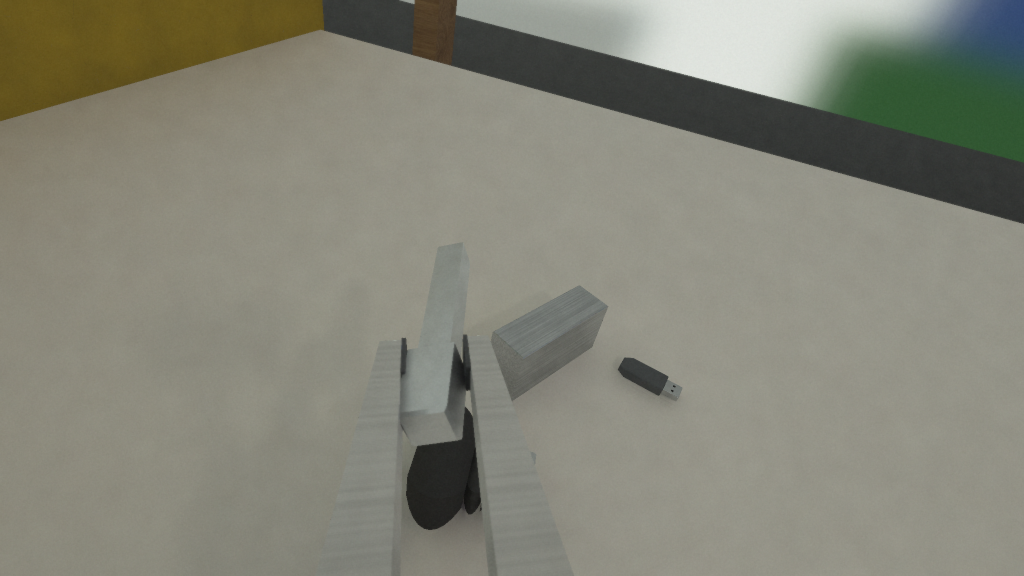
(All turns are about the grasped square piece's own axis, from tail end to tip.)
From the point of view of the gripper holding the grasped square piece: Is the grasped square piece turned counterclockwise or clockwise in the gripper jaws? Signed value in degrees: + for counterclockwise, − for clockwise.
16
